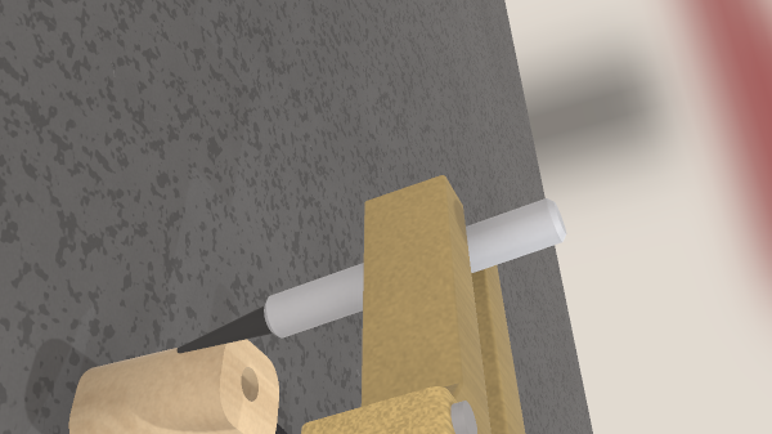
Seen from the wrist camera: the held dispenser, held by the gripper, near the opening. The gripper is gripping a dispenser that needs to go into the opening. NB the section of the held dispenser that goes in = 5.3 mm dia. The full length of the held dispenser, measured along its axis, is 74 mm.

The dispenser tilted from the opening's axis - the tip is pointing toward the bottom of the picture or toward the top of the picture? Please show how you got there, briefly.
Tip at (178, 350)
50 mm back along its center line: (429, 263)
If it were straight, that would be at (432, 290)
The difference has a component of 27.6 px toward the top of the picture
At about 6.01 px/mm, that's 27.6 / 6.01 = 4.6 mm
Its back end leans asin(4.6 / 50) = 5° that way, so its tip points toward the bottom of the picture
Answer: Down
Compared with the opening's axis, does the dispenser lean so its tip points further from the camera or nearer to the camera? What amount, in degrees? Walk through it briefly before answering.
If it were straight, the dispenser would be seen about 57° from end-on
It's seen about 60° from end-on
Its back end leans 60 - 57 = 3° further from the camera, so its tip points nearer to the camera
Answer: 3 degrees nearer
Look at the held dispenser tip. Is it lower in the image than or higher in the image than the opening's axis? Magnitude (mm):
9.2 mm higher
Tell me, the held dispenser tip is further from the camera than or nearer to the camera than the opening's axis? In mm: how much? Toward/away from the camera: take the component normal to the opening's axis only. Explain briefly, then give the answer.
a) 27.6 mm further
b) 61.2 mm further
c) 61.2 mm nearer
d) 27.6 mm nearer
Tip at (178, 350), opening at (250, 384)
Gap along the axis ≈ 2.3 mm
Pushed straight in, it lands at (167, 353)
Its miss has a component of 76.4 px nearer to the camera
Scale that way ≈ 2.77 px/mm
Offset = 76.4 / 2.77 = 27.6 mm
Answer: d
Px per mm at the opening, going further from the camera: 2.4
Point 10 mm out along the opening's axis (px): (292, 374)
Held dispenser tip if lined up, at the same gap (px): (259, 382)
